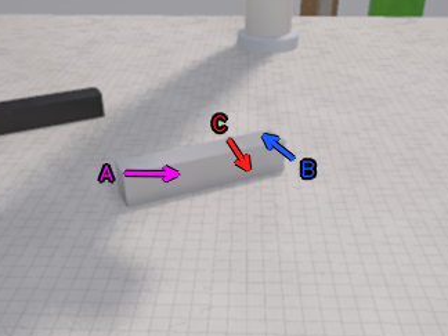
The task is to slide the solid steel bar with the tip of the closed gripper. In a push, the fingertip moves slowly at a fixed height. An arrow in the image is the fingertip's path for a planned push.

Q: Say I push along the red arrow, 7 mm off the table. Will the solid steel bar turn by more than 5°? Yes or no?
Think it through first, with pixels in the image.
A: The push goes from (229, 140) to (247, 168).
In the image, it goes mostly down.
The center of mass is at (203, 166). Projected to the push's height, it's at (203, 173).
The push's line passes right of the center of mass.
Pushing down, right of the center of mass, turns it clockwise.
Answer: Yes
